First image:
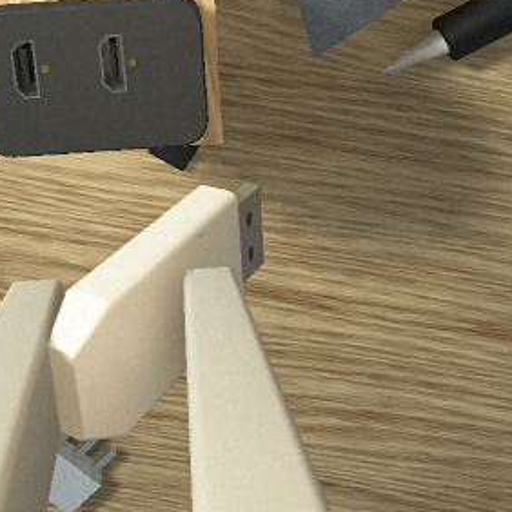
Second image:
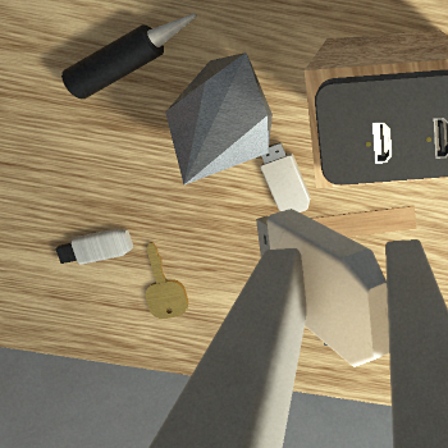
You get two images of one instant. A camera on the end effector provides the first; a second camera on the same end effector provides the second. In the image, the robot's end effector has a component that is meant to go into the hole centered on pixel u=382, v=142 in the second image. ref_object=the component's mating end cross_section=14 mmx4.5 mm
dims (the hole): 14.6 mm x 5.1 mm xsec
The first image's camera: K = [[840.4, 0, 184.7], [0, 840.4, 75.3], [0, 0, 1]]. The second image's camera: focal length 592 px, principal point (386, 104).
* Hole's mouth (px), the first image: (112, 63)
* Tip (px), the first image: (250, 220)
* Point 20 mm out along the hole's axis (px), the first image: (106, 87)
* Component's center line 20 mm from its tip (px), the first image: (183, 283)
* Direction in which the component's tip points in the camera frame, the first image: [0.54, -0.32, 0.78]
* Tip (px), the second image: (268, 244)
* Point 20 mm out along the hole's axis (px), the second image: (383, 158)
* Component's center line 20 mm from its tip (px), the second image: (308, 272)
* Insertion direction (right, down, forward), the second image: [-0.03, -0.21, 0.98]
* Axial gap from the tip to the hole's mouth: 89.2 mm
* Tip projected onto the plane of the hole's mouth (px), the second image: (307, 142)
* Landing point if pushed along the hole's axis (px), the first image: (221, 65)

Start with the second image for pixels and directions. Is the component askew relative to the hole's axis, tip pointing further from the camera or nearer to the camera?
Further

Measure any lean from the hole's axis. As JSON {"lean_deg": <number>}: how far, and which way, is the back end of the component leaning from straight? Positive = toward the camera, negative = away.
{"lean_deg": 11}

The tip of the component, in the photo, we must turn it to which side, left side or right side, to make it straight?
right

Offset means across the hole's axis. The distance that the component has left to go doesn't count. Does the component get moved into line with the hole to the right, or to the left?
right

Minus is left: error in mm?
-28.4 mm

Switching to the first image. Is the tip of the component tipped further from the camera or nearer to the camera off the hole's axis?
Nearer

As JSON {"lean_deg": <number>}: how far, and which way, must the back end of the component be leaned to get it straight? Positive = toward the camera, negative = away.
{"lean_deg": 7}

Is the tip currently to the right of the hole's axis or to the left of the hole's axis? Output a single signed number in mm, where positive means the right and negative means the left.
28.7

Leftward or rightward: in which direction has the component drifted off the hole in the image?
Rightward
